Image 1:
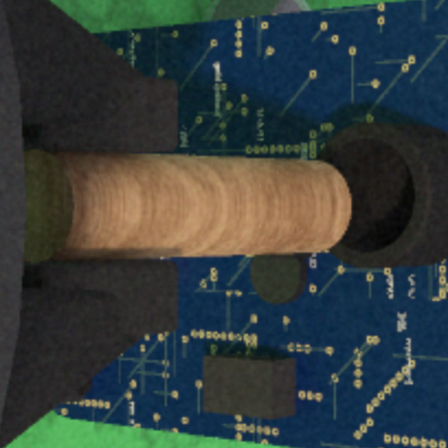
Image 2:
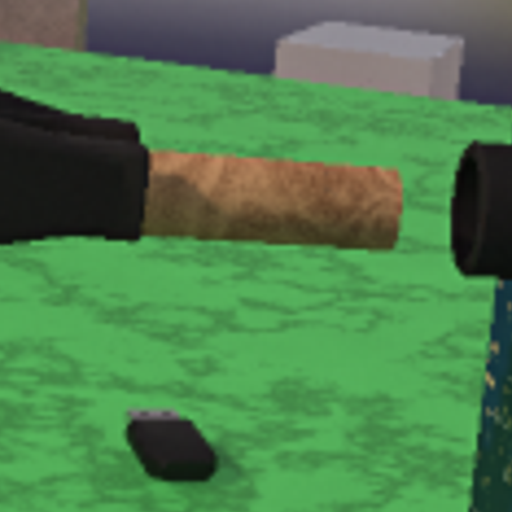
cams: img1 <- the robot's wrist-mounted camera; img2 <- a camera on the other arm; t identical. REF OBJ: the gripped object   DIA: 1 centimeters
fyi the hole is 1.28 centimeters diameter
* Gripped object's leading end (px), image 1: [312, 206]
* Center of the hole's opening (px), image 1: [365, 195]
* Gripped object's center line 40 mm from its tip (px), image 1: [49, 205]
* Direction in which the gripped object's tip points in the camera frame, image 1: [0.68, 0.00, 0.73]
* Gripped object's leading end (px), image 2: [392, 210]
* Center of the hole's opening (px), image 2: [466, 208]
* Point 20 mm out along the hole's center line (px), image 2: [302, 196]
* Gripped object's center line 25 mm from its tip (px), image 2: [181, 195]
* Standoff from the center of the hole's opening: 9.3 mm
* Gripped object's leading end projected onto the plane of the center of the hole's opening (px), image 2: [468, 215]
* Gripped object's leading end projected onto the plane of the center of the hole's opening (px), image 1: [360, 206]

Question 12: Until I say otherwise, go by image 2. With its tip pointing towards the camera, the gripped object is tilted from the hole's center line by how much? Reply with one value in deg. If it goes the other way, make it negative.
0.1

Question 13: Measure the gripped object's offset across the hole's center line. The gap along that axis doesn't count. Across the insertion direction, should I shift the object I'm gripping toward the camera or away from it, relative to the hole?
I should shift it away from the camera.

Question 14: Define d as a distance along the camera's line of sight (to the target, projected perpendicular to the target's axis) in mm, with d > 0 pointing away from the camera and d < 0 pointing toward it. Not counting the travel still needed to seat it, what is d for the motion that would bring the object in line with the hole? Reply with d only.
1.1

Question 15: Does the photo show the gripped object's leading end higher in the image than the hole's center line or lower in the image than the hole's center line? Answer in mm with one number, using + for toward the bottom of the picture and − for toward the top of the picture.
0.8

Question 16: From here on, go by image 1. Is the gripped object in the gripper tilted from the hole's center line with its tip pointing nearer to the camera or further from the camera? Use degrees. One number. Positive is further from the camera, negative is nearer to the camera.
-0.2

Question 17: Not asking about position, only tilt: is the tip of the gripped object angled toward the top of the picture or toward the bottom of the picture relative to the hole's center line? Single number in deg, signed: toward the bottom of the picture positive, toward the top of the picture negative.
0.1
